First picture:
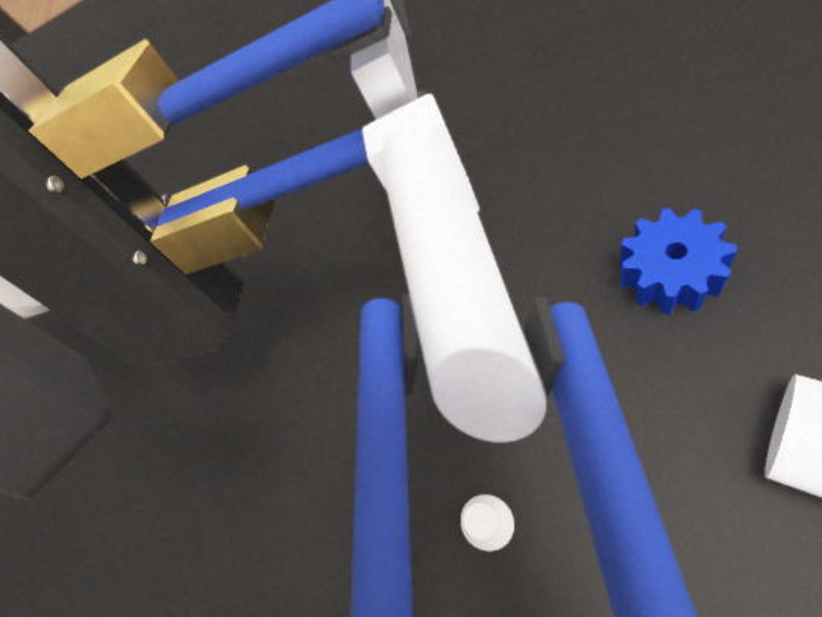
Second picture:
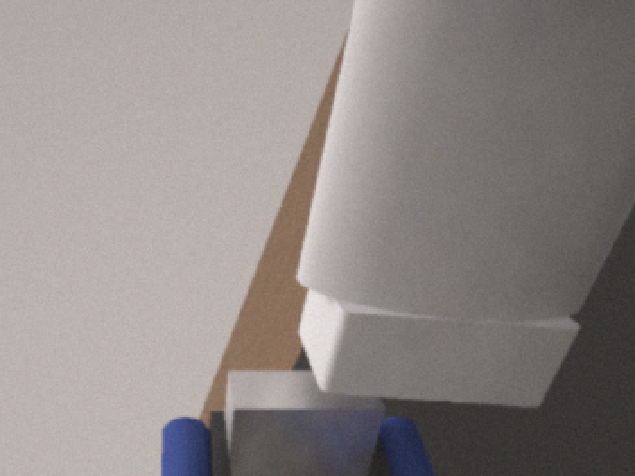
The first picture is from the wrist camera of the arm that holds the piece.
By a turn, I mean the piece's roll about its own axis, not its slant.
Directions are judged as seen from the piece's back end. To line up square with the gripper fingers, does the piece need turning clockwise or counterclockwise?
clockwise
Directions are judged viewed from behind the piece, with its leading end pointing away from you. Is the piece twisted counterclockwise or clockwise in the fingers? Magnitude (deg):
27.1° counterclockwise
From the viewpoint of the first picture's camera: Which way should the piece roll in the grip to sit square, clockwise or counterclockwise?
clockwise
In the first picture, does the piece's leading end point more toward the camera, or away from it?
away
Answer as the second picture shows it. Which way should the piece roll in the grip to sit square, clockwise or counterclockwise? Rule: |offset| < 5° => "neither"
clockwise
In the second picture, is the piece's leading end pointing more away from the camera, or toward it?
away
